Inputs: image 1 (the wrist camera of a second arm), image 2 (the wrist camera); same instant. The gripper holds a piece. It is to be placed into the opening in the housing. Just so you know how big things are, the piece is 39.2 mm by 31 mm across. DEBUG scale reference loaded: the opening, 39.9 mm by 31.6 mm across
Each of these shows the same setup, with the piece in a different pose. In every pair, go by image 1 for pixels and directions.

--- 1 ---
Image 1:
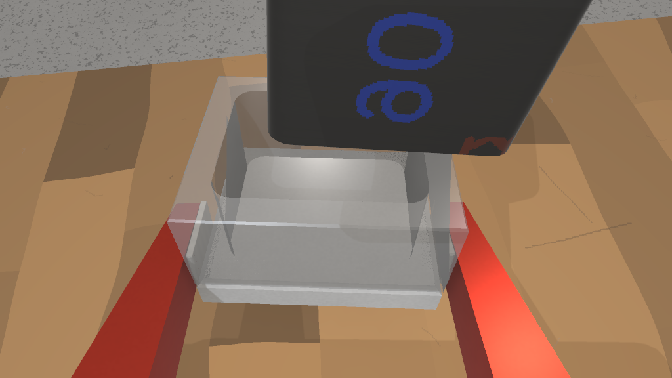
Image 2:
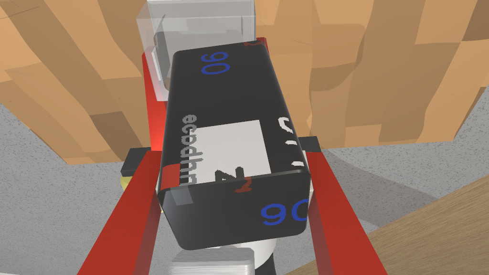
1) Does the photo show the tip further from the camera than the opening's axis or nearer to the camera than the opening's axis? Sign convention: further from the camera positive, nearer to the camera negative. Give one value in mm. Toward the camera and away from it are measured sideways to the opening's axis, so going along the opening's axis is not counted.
-0.2

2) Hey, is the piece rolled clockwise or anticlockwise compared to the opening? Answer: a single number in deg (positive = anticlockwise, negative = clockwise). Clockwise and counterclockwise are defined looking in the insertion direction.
4

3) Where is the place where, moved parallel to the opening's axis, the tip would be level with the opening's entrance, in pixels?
(376, 143)

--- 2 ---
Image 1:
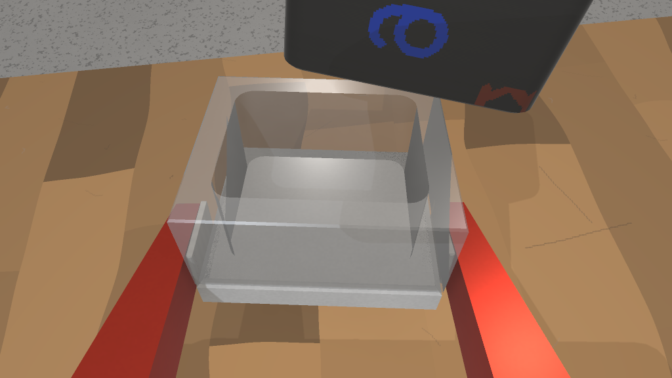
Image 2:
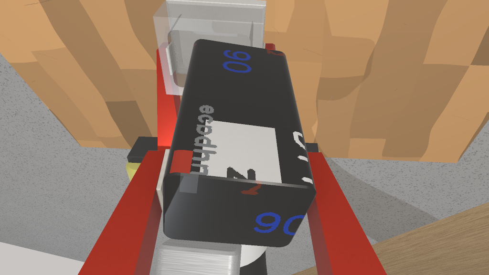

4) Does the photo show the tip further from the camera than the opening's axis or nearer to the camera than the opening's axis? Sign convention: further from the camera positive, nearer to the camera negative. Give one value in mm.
5.6

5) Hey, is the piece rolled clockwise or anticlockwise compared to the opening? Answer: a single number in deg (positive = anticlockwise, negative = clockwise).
-8

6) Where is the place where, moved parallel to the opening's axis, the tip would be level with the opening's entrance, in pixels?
(397, 127)

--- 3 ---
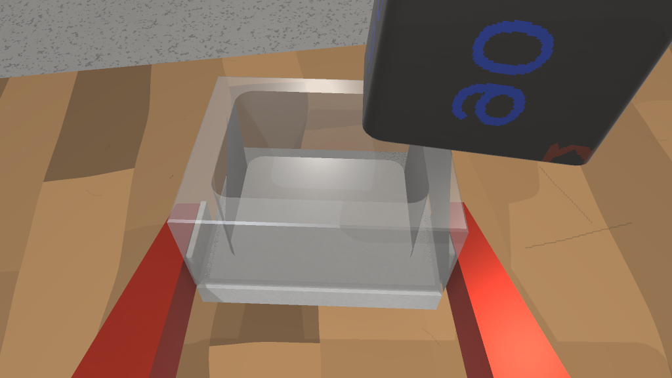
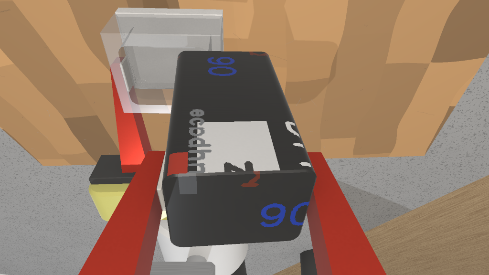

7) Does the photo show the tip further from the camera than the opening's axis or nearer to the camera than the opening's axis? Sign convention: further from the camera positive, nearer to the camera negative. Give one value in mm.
6.7

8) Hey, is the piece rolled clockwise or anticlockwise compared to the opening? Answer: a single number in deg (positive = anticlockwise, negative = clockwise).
-2

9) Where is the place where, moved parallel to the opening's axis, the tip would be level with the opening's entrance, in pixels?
(455, 135)
